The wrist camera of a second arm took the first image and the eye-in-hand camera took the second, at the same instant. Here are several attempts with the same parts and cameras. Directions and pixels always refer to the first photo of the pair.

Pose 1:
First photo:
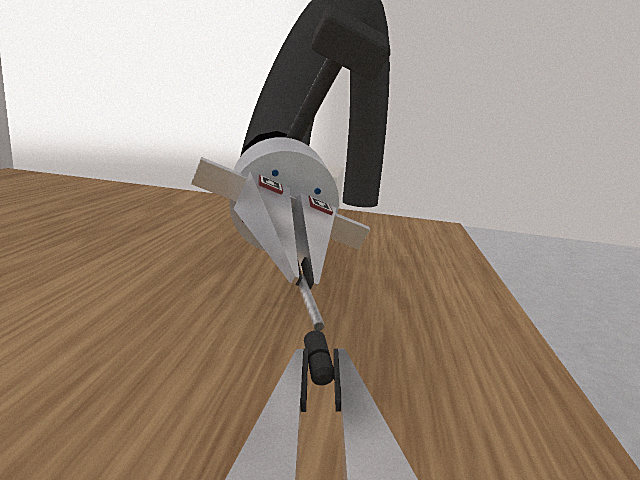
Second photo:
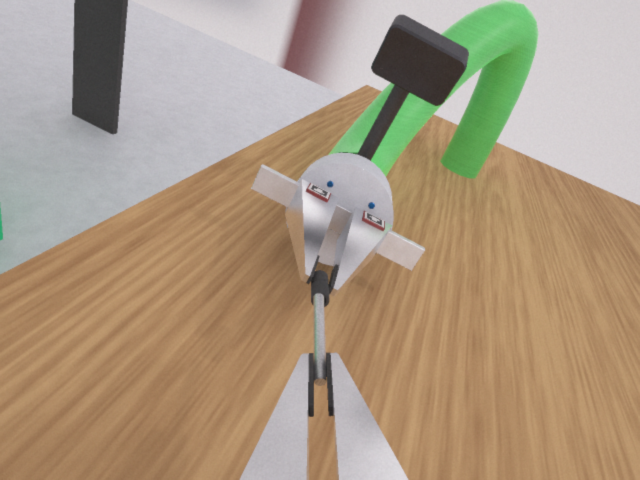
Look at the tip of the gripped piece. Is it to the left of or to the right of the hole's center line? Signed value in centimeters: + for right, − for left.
0.3
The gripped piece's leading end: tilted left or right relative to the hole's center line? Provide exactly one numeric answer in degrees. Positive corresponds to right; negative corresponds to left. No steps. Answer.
4
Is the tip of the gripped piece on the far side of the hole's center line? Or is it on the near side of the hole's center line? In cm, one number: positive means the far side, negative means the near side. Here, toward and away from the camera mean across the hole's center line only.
-0.3
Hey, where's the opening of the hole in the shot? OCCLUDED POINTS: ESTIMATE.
(314, 338)
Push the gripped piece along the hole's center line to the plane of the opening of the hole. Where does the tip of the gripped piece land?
(320, 331)

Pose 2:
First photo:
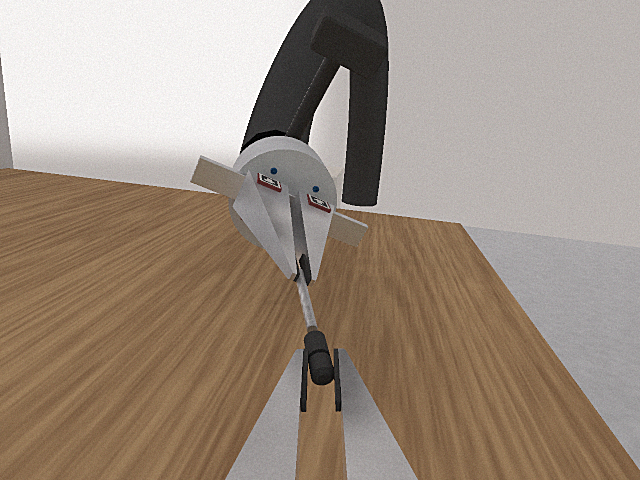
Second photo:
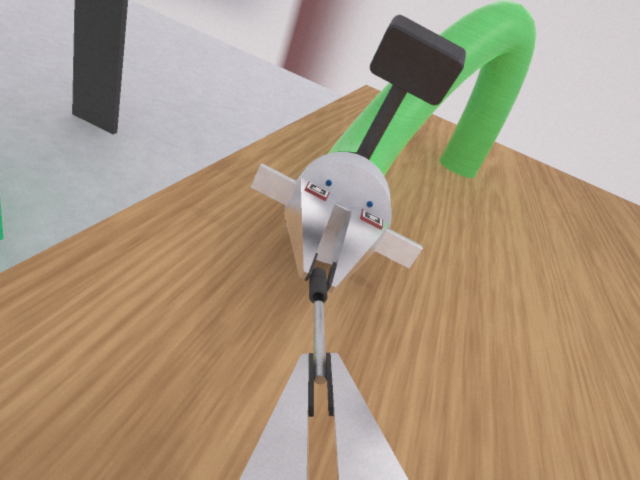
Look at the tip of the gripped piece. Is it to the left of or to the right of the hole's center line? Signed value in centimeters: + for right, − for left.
0.0
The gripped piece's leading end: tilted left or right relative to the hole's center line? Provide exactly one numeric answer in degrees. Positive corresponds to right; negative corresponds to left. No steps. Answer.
0
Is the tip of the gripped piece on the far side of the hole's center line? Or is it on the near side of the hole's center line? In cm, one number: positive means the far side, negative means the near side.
0.0
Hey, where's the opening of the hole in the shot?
(314, 338)
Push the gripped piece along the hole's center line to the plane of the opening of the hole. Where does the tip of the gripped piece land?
(314, 338)

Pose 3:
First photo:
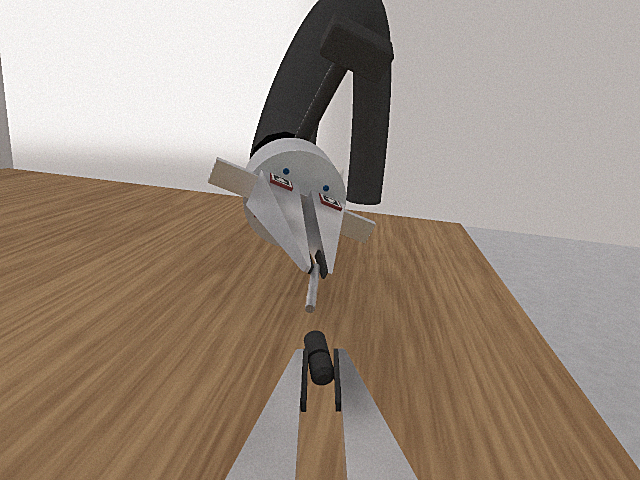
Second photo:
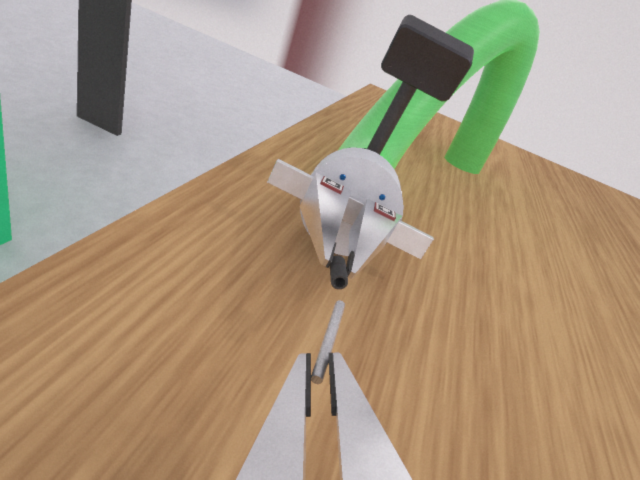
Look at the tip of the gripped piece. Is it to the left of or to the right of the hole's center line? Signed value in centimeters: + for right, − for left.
0.1
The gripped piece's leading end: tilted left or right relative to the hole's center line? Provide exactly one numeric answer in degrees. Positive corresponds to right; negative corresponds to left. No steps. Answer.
-11
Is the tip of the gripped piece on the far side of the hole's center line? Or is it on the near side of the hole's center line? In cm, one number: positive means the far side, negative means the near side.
0.0
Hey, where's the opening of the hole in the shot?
(314, 338)
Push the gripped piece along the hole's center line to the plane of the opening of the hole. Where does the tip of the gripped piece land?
(317, 337)

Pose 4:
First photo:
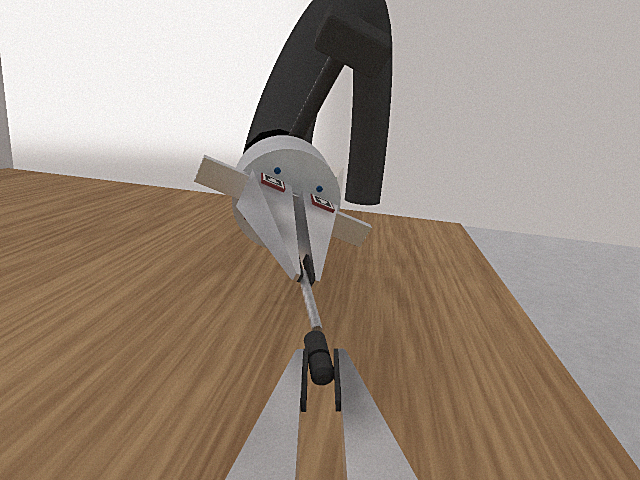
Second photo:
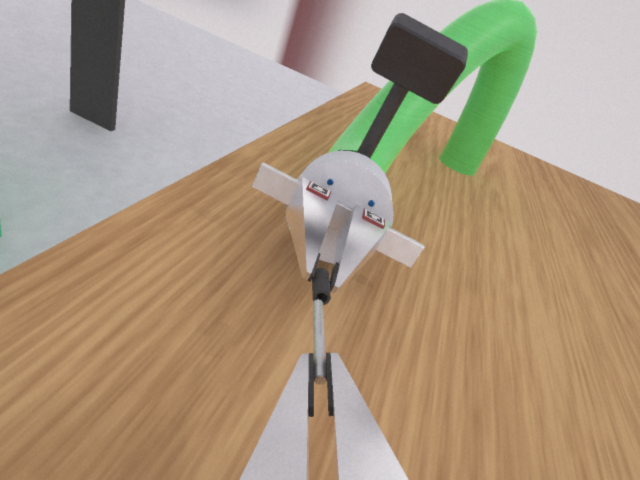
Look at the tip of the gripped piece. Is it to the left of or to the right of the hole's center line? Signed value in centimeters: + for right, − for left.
0.2
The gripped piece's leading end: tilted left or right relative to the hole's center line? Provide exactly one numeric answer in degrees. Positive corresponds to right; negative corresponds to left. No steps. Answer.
0
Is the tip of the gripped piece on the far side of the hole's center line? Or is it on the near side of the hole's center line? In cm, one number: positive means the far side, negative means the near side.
0.1
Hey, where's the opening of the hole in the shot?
(314, 338)
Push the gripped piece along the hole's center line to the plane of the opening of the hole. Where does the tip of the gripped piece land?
(319, 338)

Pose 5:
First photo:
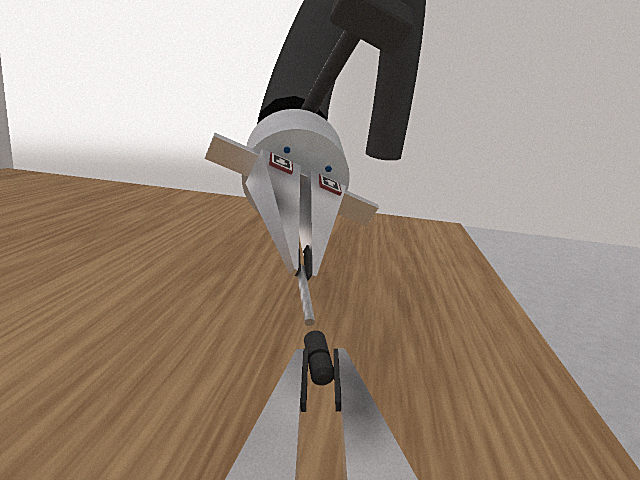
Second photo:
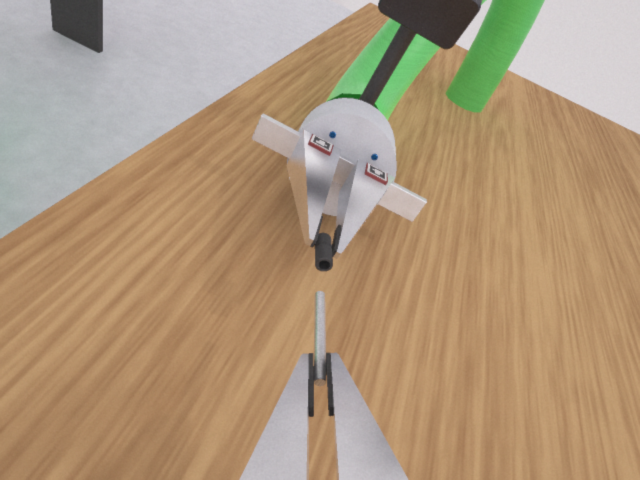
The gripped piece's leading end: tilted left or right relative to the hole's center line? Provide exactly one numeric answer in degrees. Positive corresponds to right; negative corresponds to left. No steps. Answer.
-2
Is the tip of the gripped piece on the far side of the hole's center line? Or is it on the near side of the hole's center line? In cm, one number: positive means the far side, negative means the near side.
0.4
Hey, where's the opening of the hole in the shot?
(314, 338)
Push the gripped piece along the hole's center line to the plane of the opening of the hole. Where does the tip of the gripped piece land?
(315, 346)

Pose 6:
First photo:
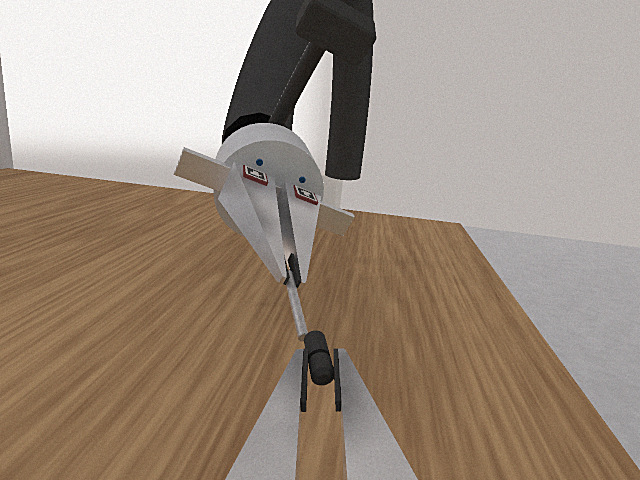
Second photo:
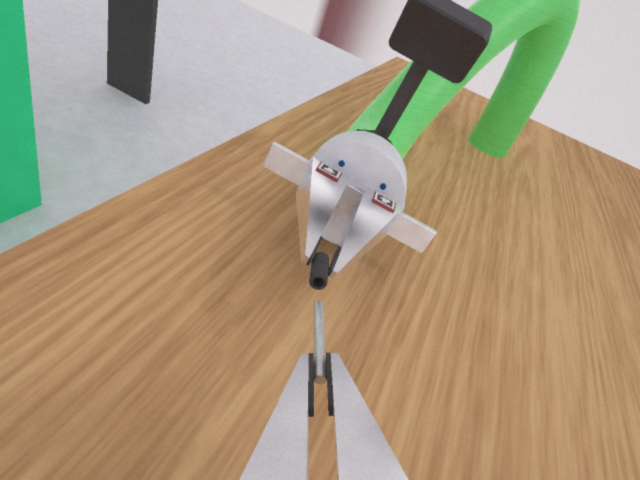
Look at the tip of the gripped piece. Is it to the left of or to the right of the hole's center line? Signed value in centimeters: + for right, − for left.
-0.4
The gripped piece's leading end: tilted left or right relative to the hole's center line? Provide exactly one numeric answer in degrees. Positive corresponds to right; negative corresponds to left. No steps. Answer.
2
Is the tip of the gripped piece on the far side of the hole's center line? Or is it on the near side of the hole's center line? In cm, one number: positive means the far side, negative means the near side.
0.5
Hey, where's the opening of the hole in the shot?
(314, 338)
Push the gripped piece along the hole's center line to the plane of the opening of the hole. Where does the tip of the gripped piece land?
(306, 350)
